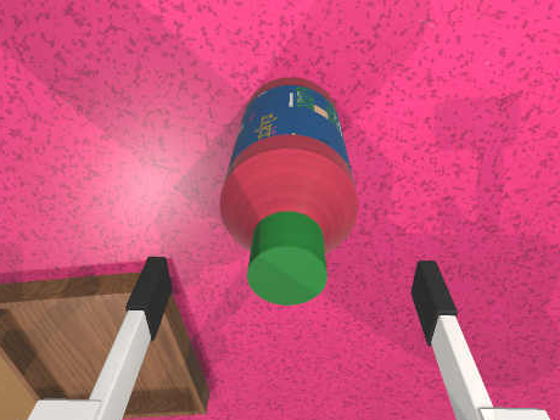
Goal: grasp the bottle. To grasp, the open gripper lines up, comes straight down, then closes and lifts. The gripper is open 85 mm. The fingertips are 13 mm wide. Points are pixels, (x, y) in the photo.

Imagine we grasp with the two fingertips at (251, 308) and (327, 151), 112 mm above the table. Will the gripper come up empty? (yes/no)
no
